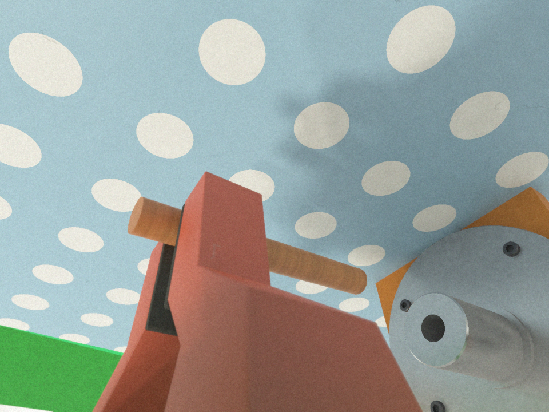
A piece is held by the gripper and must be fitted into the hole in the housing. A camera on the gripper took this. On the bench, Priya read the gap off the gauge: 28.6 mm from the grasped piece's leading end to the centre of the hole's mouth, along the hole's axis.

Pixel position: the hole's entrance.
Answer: (432, 328)

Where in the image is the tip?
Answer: (356, 281)

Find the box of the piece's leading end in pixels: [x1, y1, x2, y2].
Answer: [346, 268, 367, 294]

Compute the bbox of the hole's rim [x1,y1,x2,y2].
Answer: [421, 314, 445, 342]

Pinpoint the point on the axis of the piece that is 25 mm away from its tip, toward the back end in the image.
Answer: (284, 259)

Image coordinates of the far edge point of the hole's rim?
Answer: (421, 324)

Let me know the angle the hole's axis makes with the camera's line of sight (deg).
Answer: 37

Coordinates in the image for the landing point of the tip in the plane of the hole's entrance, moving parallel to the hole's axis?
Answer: (427, 305)

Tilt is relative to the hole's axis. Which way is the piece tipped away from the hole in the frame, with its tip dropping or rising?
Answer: rising

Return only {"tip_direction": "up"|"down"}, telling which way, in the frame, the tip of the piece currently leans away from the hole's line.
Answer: {"tip_direction": "up"}

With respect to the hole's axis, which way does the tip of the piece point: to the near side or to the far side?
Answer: far side

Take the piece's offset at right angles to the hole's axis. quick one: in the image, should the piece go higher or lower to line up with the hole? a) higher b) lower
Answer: b

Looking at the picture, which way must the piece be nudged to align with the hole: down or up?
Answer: Down

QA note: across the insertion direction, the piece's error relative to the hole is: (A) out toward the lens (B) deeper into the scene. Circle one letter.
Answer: B

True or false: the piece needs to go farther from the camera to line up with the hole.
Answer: False
